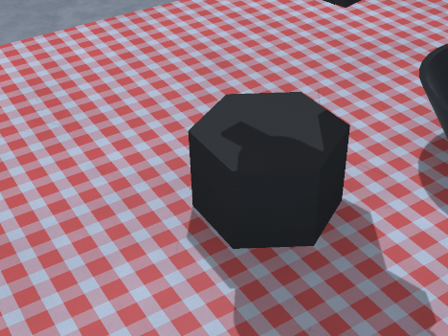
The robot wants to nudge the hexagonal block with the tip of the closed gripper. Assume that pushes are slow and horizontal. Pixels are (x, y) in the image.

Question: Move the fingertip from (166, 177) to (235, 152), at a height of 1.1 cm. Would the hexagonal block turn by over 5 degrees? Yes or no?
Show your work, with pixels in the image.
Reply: In the image, it goes mostly right.
The center of mass is at (268, 167). Projected to the push's height, it's at (267, 184).
The push's line passes above the center of mass.
Pushing right, above the center of mass, turns it clockwise.
Answer: Yes
